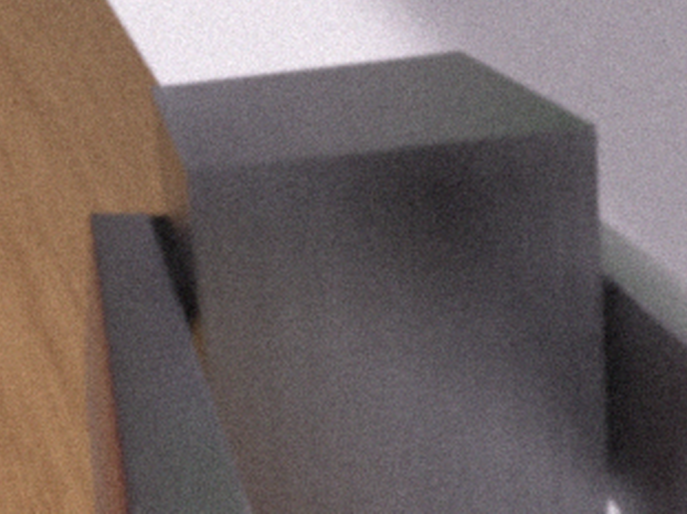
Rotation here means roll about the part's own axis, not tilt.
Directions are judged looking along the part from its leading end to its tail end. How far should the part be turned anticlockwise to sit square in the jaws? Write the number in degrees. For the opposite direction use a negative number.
8
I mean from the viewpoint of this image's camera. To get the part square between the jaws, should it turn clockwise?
Yes
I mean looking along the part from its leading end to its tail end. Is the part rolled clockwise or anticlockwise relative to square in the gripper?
Clockwise
